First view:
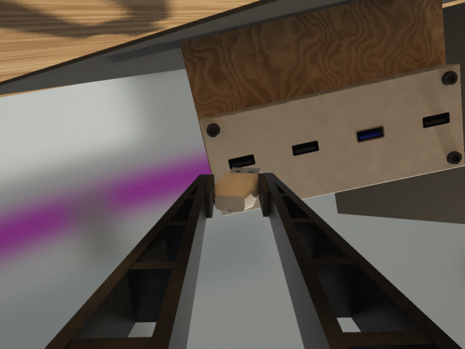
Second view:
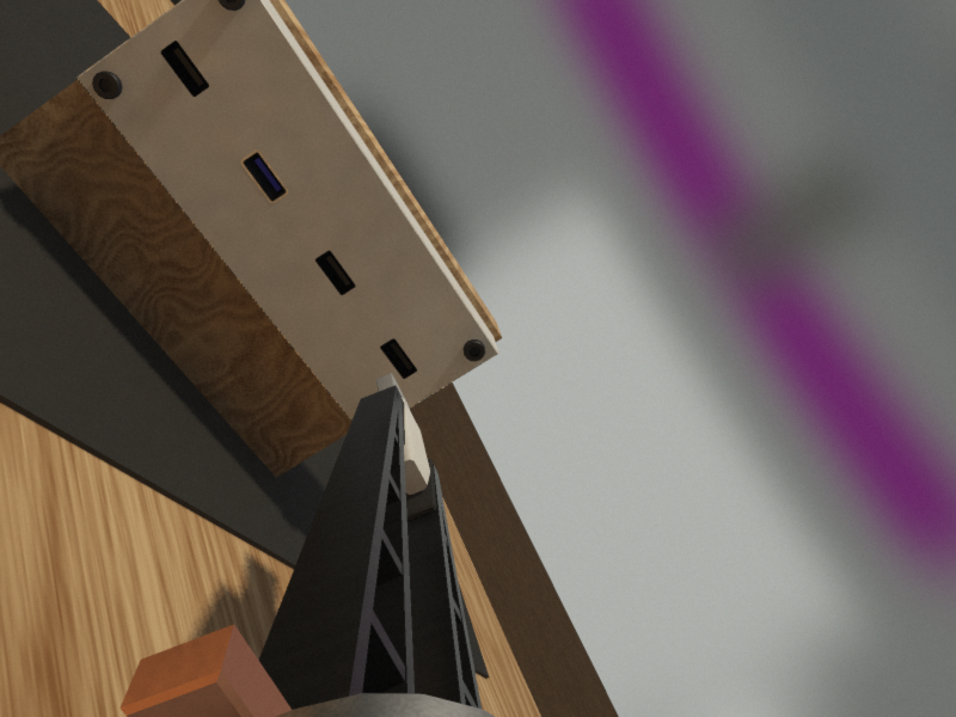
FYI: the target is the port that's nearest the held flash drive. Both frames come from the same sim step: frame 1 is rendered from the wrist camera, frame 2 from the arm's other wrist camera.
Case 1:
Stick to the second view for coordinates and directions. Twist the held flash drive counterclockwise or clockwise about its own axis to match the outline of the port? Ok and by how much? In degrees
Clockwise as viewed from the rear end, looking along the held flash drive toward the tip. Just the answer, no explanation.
Counterclockwise, 11°
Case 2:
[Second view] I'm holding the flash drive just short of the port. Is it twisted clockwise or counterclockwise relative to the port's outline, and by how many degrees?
Clockwise, 11 degrees.
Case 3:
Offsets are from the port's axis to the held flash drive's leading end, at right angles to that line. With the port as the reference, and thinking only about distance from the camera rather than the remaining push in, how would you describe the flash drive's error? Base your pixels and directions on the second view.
Closer to the camera than the target
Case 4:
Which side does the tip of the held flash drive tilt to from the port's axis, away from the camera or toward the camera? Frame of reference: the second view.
Toward
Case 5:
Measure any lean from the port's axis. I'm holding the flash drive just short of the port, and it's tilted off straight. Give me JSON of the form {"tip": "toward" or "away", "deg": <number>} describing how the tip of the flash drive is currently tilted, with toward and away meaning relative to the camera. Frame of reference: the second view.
{"tip": "toward", "deg": 10}
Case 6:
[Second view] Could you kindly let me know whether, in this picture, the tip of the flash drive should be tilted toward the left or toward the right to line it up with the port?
The tip should be tilted toward the right.
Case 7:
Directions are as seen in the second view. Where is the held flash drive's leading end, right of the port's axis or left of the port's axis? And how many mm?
Left, 1.7 mm
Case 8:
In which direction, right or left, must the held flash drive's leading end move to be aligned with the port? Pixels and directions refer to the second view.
Right
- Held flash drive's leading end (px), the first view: (246, 172)
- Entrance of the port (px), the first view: (241, 161)
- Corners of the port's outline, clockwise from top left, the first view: (227, 159), (253, 154), (255, 164), (230, 169)
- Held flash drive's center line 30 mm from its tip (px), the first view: (232, 199)
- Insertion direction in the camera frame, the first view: [-0.01, -0.26, 0.97]
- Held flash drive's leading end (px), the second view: (392, 392)
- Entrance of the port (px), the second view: (398, 358)
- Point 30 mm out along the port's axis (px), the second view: (398, 402)
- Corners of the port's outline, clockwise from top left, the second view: (379, 346), (394, 337), (418, 370), (403, 379)
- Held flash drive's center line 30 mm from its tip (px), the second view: (408, 466)
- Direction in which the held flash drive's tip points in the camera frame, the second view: [-0.21, -0.54, 0.82]
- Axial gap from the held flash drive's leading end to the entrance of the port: 25.2 mm
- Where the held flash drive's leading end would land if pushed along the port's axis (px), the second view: (393, 356)
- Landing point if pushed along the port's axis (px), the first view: (244, 159)
